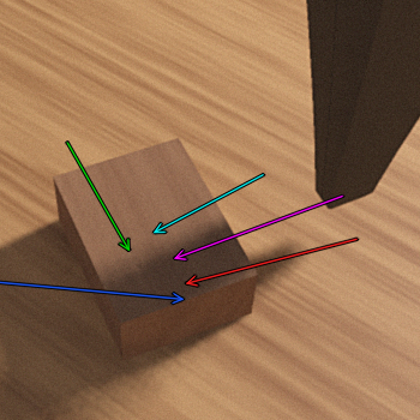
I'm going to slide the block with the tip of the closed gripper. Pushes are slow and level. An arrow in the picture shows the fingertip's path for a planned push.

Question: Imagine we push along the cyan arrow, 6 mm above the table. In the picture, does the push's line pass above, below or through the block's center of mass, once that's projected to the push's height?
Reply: Above it

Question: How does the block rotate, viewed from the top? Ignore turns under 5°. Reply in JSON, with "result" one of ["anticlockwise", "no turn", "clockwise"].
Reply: {"result": "anticlockwise"}
